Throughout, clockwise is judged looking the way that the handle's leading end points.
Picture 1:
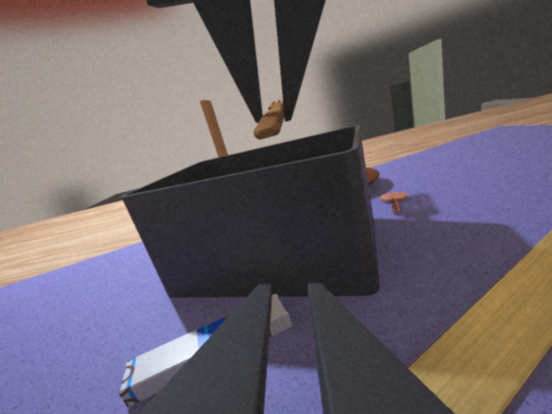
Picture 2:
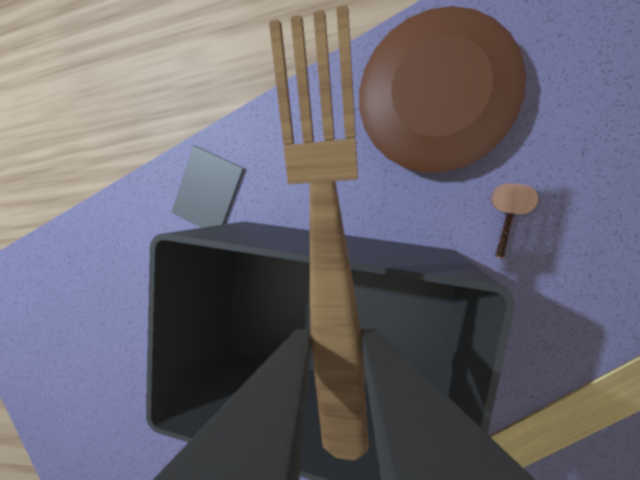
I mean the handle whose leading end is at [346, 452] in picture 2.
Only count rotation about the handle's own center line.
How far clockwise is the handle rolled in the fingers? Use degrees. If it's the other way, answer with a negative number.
11

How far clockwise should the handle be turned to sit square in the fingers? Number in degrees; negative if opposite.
-11
